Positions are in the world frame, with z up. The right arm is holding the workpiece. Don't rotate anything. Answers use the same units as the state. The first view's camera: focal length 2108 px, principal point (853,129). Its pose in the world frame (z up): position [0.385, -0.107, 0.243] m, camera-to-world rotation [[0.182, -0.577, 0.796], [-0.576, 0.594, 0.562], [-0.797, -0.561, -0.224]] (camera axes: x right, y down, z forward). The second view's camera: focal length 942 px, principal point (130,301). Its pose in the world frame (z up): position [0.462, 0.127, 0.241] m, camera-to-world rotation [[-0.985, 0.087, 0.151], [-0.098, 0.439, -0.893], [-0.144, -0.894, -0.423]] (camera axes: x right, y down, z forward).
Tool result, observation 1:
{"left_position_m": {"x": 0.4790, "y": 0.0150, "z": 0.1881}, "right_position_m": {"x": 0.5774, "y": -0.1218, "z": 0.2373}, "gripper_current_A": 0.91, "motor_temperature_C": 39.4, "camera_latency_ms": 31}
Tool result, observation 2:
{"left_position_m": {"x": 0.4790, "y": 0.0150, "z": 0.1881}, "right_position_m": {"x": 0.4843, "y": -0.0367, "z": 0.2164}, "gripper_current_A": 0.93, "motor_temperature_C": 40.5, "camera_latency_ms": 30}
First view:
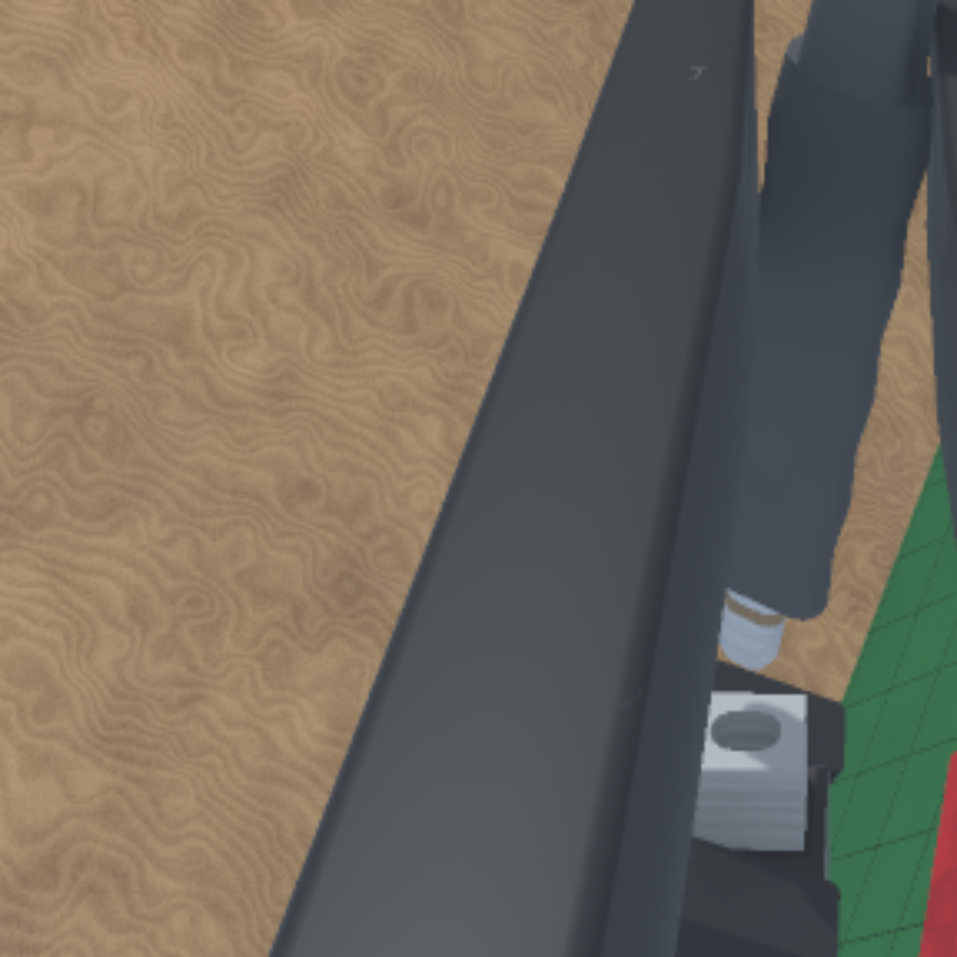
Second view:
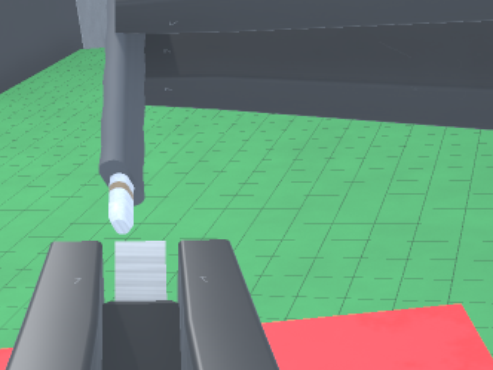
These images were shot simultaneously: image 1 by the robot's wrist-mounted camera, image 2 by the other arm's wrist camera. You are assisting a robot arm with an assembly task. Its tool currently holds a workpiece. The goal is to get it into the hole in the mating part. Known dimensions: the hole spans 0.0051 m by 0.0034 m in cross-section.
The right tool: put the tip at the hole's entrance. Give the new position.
{"x": 0.4816, "y": -0.0329, "z": 0.2131}

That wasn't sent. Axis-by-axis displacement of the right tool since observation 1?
{"x": -0.0931, "y": 0.0851, "z": -0.0209}

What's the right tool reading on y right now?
-0.0367 m

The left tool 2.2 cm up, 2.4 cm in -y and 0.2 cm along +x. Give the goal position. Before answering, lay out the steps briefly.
Now at {"x": 0.4790, "y": 0.0150, "z": 0.1881}
Move by {"x": 0.0020, "y": -0.0240, "z": 0.0220}
x: 0.4790 + 0.0020 = 0.4810
y: 0.0150 - 0.0240 = -0.0090
z: 0.1881 + 0.0220 = 0.2101
Answer: {"x": 0.4810, "y": -0.0090, "z": 0.2101}

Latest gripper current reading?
0.93 A
